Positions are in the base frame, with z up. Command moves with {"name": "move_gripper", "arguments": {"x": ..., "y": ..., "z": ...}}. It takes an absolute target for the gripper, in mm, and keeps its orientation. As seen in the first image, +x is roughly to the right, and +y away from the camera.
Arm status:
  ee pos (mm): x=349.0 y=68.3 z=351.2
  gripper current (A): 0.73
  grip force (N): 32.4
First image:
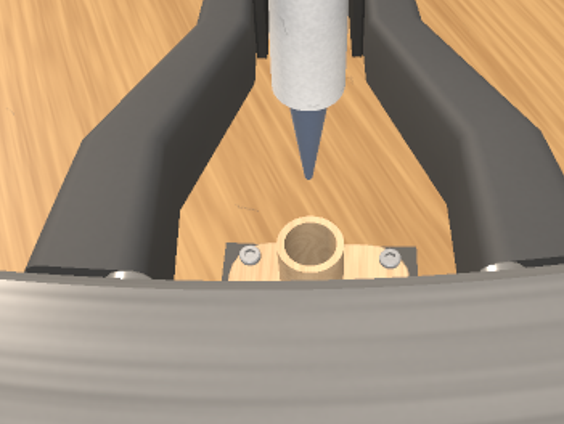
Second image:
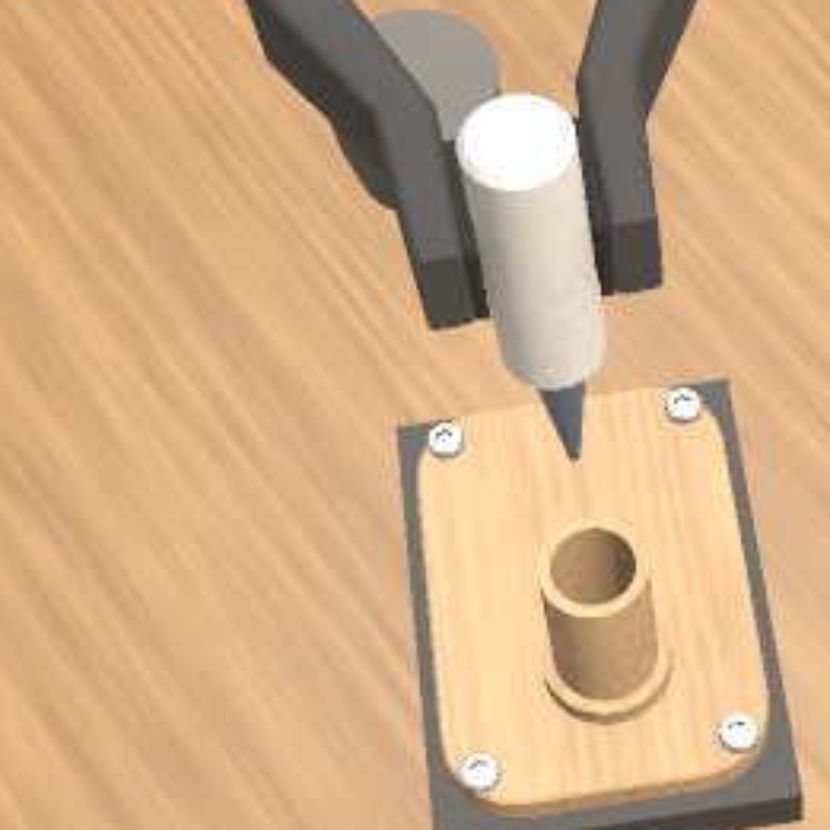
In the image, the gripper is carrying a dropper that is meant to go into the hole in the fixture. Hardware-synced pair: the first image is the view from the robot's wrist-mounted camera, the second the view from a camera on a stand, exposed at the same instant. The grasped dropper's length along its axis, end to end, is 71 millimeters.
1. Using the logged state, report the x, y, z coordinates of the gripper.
x=349.0 y=68.3 z=351.2

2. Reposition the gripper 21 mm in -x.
{"name": "move_gripper", "arguments": {"x": 328.0, "y": 68.3, "z": 351.2}}

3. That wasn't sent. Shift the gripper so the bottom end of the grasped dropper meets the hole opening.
{"name": "move_gripper", "arguments": {"x": 348.8, "y": 69.8, "z": 321.9}}
